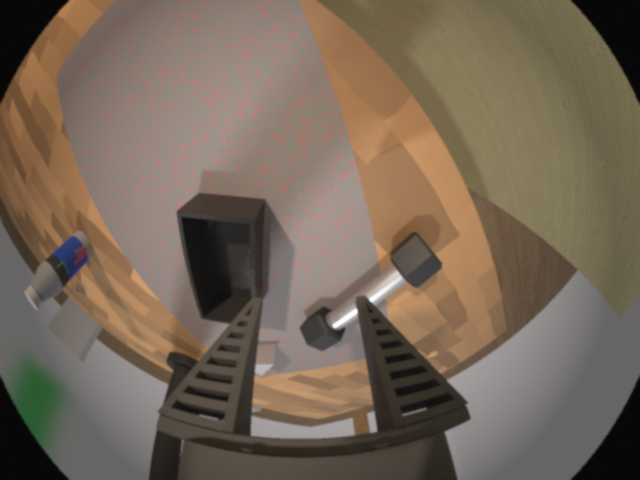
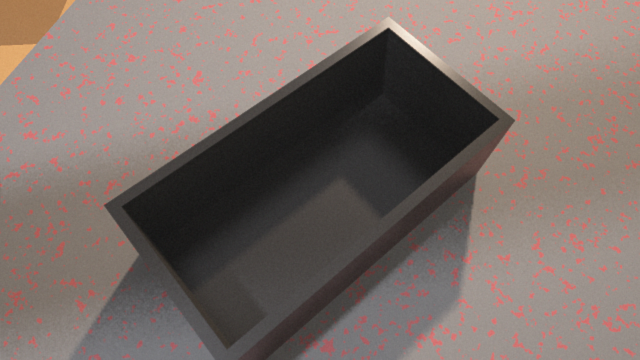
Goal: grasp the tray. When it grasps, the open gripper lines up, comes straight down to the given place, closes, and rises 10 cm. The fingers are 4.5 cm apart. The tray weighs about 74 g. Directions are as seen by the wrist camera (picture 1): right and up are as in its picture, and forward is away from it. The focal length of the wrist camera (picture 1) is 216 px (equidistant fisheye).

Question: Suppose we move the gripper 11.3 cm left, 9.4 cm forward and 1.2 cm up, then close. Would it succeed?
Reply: Yes
